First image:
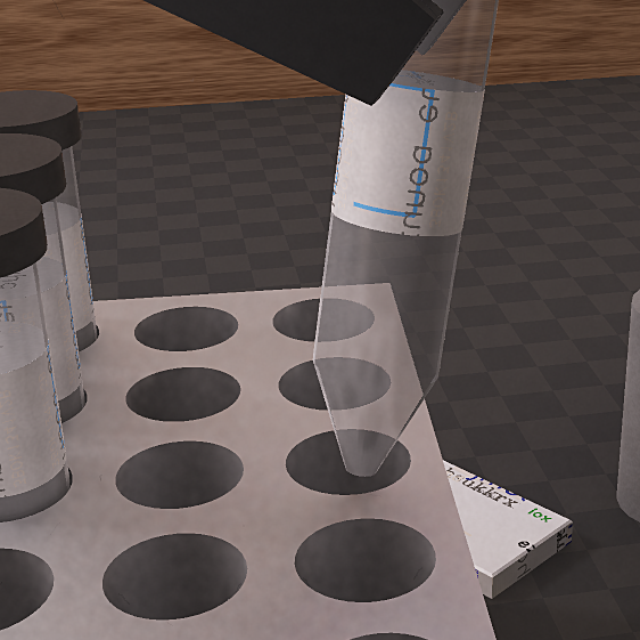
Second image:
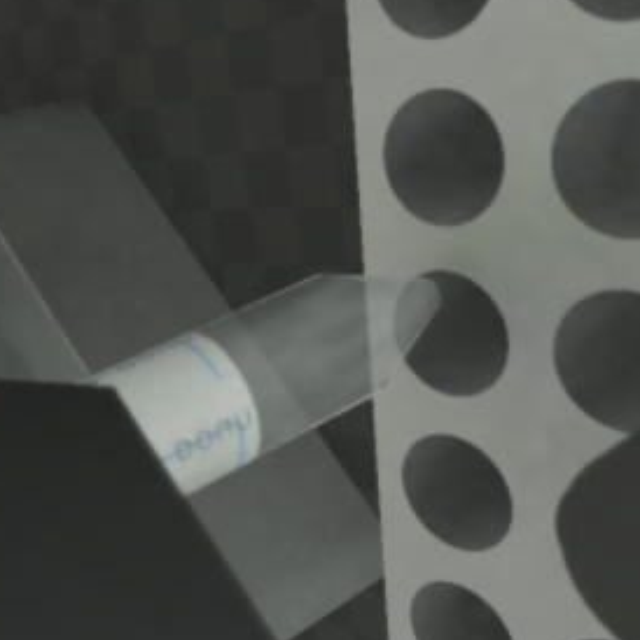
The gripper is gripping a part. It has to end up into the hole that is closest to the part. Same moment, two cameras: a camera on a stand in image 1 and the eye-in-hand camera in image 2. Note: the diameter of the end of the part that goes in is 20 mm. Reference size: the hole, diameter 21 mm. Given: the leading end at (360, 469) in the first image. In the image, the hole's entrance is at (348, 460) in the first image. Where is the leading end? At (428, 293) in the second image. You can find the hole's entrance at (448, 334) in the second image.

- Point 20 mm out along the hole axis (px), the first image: (344, 353)
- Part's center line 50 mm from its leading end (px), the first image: (404, 164)
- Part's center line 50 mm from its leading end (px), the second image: (165, 422)
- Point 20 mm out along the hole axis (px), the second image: (369, 372)
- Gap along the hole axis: 2.5 mm
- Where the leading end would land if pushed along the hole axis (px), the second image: (438, 289)
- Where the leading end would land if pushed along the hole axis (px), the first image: (361, 483)
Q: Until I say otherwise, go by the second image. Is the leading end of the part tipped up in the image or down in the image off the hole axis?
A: Up
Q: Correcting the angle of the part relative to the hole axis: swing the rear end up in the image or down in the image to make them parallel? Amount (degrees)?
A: Up, 1.7°
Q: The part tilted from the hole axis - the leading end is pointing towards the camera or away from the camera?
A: Towards
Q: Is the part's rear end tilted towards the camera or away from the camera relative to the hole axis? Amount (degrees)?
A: Away, 12.0°
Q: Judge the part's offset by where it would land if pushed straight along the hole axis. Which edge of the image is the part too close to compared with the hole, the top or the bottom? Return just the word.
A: top
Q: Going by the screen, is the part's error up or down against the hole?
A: The error is up on the screen.
